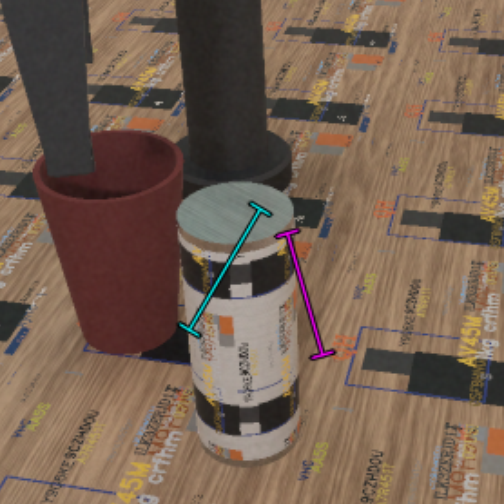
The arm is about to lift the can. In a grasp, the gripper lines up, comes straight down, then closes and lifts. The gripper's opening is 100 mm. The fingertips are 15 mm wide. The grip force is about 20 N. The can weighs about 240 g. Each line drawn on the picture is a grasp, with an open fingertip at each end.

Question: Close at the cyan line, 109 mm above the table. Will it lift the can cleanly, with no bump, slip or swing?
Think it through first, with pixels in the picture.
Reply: Open fingertips: (189, 329) and (260, 209)
Way in: clear.
The fingers overlap it by 25 mm from their tips.
Width at the pads: 53 mm
Once gripped, the pads press on it head-on.
Weight: about 240 g
Center of mass: (242, 328), 3 mm horizontally from the middle of where it's gripped
The pads can hold that.
Answer: Yes
